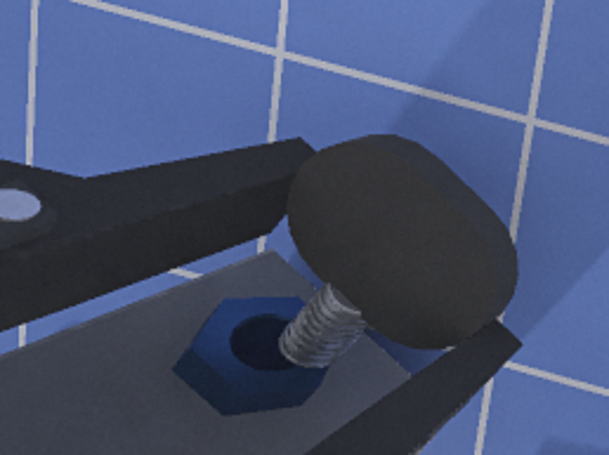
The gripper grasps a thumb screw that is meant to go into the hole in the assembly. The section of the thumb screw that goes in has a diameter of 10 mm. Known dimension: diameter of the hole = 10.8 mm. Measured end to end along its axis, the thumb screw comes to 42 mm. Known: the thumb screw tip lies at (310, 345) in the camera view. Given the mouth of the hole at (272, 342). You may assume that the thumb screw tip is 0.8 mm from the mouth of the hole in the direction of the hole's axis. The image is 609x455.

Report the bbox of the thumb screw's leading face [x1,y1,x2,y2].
[278, 322, 342, 369]
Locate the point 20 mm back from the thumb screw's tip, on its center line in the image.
(377, 271)
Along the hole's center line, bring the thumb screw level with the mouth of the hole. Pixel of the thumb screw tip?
(308, 348)
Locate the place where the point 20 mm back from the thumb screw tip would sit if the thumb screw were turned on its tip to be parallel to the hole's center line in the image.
(377, 270)
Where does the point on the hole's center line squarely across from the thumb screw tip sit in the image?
(274, 339)
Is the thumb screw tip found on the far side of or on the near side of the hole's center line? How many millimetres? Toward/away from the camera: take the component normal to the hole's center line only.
1.9 mm to the far side
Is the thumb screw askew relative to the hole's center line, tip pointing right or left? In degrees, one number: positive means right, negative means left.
-1
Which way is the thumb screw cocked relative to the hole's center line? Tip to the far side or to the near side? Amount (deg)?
1 degree to the far side
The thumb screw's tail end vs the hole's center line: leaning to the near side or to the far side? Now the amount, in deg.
1 degree to the near side
